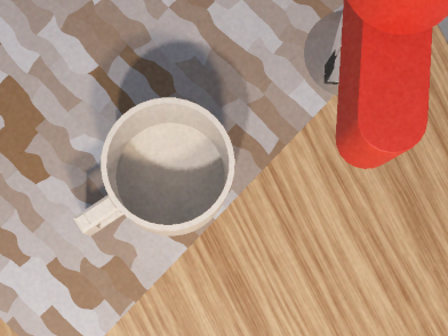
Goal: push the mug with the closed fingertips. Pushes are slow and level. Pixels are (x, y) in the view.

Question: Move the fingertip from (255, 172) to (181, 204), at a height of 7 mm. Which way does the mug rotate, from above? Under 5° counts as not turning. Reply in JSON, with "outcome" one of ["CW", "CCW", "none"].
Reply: {"outcome": "CW"}

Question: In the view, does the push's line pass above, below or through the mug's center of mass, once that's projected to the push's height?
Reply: Below it

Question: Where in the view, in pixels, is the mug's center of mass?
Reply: (162, 176)
